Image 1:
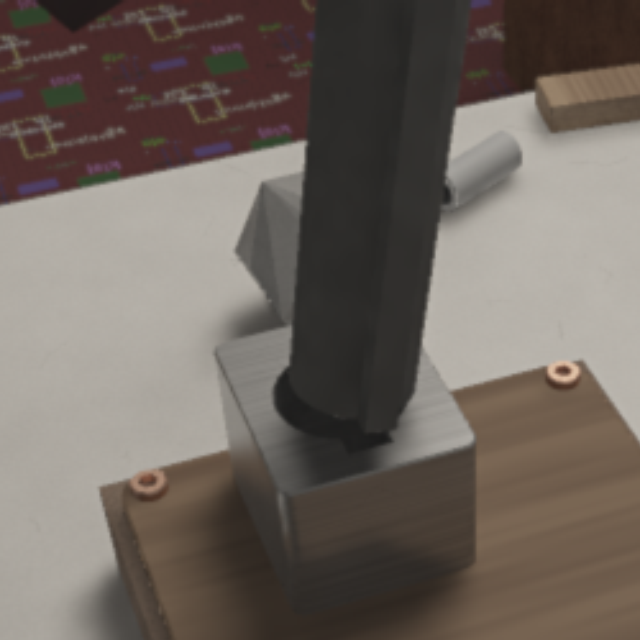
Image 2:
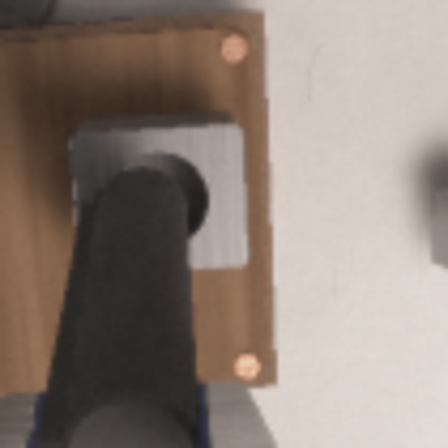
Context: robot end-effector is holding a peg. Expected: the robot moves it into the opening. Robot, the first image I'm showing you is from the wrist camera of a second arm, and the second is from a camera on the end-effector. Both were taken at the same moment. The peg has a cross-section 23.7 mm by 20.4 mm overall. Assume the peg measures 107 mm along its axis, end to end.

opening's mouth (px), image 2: [159, 201]
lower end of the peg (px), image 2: [142, 209]
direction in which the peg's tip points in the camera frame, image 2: [0.02, -0.44, 0.90]
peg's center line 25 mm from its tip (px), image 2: [140, 248]
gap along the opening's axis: 4.4 mm
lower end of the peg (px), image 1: [352, 384]
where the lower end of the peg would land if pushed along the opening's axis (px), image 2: [142, 205]
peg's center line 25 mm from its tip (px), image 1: [366, 250]
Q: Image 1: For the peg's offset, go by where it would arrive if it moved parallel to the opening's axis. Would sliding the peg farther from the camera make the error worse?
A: No
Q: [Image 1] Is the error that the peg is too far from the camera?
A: No
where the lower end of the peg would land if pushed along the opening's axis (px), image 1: [353, 405]
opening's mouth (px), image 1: [341, 391]
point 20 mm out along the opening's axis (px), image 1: [333, 292]
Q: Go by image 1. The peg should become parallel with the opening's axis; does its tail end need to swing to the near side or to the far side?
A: near side
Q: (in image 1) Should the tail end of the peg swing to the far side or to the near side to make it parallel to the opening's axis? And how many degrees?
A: near side, 3°
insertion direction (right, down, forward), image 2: [0.04, -0.30, 0.95]
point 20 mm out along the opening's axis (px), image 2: [158, 217]
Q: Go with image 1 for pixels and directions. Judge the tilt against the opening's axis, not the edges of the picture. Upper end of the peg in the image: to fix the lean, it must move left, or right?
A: left
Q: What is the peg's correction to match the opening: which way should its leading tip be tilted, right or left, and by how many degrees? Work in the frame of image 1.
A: Right, 8 degrees
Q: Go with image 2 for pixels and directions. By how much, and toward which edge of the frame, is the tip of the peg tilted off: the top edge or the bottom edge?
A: 9° toward the top edge
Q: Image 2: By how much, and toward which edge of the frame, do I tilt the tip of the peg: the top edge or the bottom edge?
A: 9° toward the bottom edge
